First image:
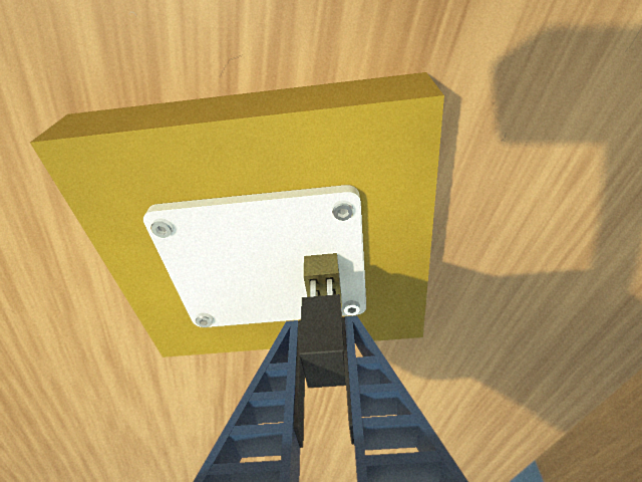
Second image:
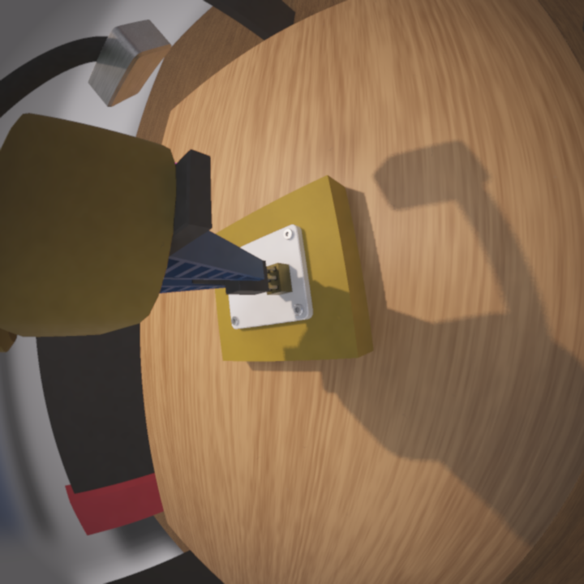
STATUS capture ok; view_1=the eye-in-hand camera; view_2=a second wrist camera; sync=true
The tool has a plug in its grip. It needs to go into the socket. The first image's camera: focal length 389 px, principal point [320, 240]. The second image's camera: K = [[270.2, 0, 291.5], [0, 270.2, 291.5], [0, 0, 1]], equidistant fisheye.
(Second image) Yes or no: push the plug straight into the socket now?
Yes. It's lined up and straight, so slide it straight in.

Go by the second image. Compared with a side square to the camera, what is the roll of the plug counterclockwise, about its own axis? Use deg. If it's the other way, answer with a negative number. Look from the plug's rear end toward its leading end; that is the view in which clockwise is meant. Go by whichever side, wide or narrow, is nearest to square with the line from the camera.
16
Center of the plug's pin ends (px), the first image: [323, 293]
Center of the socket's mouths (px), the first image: [323, 292]
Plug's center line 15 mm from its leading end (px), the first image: [323, 330]
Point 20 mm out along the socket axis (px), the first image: [324, 344]
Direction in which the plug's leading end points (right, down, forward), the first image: [-0.01, -0.62, 0.78]
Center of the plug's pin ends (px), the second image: [271, 279]
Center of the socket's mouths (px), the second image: [272, 279]
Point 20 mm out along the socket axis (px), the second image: [244, 276]
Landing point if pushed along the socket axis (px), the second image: [272, 279]
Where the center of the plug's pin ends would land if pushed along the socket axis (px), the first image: [323, 292]
